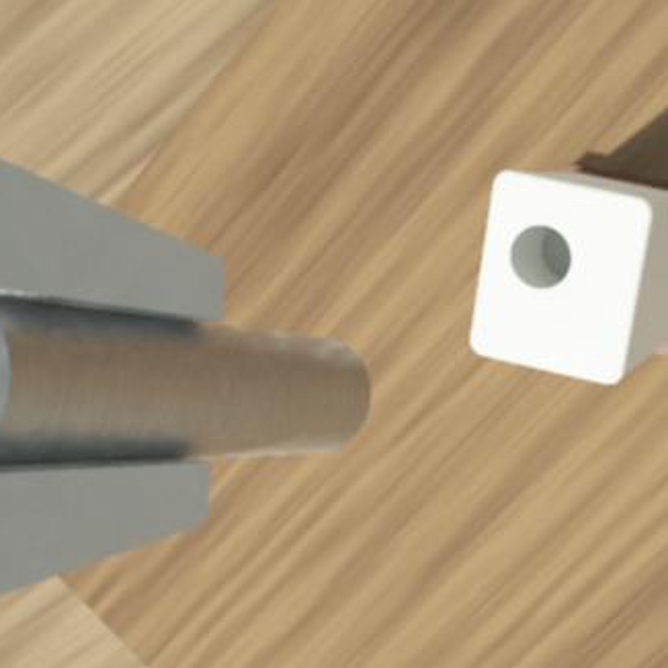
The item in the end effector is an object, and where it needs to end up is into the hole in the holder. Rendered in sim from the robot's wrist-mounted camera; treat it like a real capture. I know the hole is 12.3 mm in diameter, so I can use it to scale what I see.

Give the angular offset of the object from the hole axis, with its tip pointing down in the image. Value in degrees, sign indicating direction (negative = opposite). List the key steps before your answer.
Tip at [325, 395]
30 mm back along its center line: [73, 384]
If it were straight, that would be at [113, 477]
The difference has a component of 100.7 px up in the image
At about 13.44 px/mm, that's 100.7 / 13.44 = 7.5 mm
Its back end leans asin(7.5 / 30) = 14° that way, so its tip points down in the image
=> 14
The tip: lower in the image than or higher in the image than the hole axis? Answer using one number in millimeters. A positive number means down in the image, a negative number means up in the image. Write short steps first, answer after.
Tip at [325, 395], hole at [540, 257]
Gap along the axis ≈ 87.5 mm
Pushed straight in, it lands at [572, 299]
Its miss has a component of 50.1 px down in the image
Scale that way ≈ 5.39 px/mm
Offset = 50.1 / 5.39 = 9.3 mm
=> 9.3
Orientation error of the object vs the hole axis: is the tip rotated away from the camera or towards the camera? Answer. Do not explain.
Towards
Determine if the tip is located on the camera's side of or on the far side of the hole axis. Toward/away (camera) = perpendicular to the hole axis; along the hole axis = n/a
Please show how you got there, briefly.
Tip at [325, 395], hole at [540, 257]
Gap along the axis ≈ 87.5 mm
Pushed straight in, it lands at [572, 299]
Its miss has a component of 17.8 px towards the camera
Scale that way ≈ 5.11 px/mm
Offset = 17.8 / 5.11 = 3.5 mm
=> Camera's side
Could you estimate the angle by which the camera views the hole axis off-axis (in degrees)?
19°
